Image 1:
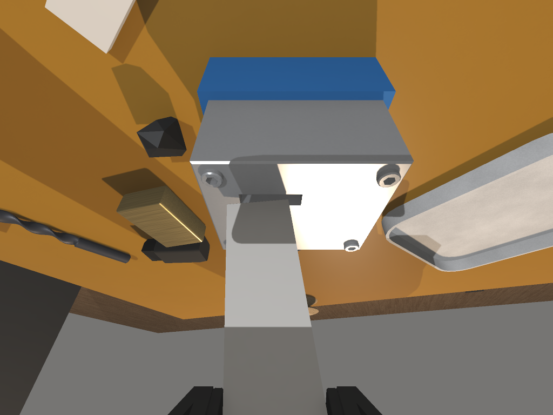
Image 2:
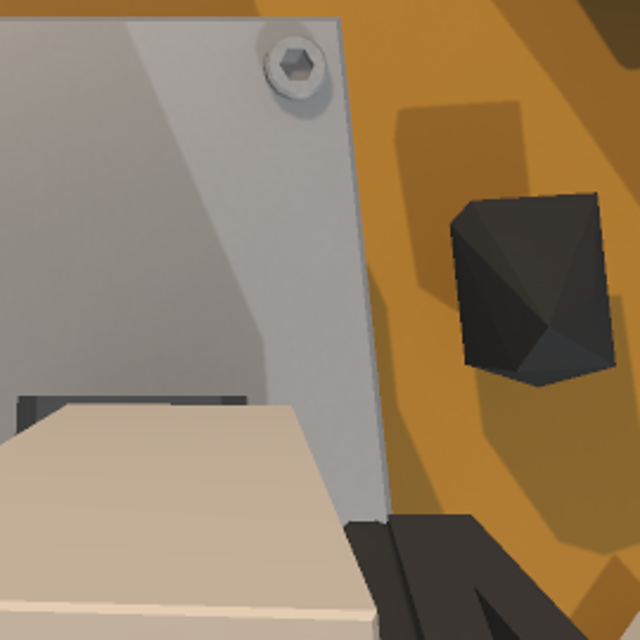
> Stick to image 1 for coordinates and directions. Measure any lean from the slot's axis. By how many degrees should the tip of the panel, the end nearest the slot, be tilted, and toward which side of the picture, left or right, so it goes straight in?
6° to the right
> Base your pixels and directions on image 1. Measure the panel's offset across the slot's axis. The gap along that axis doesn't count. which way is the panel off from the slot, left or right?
left
